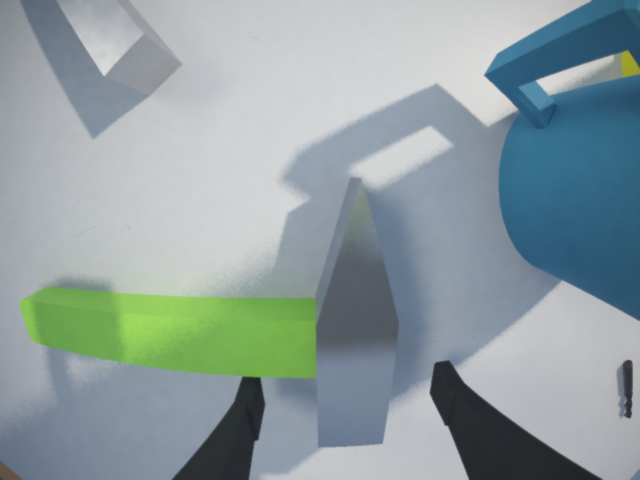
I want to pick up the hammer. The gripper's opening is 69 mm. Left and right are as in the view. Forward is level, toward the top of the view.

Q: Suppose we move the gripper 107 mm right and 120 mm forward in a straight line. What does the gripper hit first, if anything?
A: The hammer
